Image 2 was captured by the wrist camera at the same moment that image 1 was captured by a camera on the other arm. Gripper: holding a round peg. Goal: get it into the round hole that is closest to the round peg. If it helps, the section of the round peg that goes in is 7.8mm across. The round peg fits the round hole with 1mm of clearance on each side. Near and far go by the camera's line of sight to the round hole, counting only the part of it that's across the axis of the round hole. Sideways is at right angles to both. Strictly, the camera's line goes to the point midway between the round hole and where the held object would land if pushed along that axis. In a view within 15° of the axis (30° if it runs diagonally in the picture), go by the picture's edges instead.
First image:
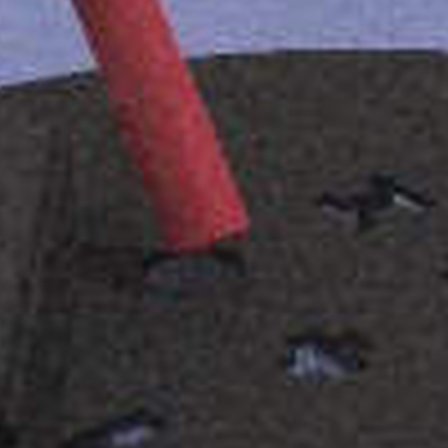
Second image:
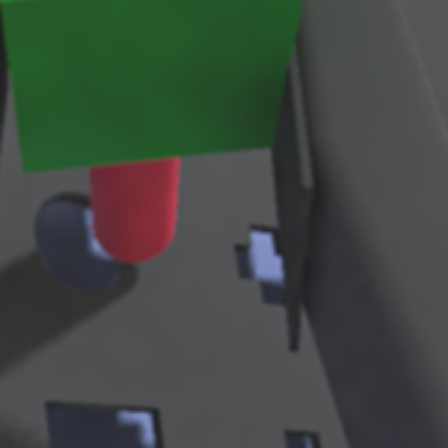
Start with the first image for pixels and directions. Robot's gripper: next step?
Tilt the round peg's tail end 18 degrees right and 26 degrees toward the camera, pivoting on its tip. Move the round peg 2.5 mm left and 2.9 mm away from the camera. Then guide it straight in.
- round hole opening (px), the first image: (189, 264)
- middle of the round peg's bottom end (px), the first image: (214, 247)
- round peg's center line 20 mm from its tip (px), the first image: (135, 49)
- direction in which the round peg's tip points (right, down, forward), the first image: [0.37, 0.93, 0.06]
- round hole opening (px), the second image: (83, 241)
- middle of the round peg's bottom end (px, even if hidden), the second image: (133, 226)
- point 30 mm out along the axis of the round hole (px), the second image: (260, 94)
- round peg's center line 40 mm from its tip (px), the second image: (135, 27)
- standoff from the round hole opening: 3.2 mm
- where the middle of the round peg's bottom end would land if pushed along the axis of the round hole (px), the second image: (116, 239)
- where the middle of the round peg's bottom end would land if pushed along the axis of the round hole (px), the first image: (216, 276)
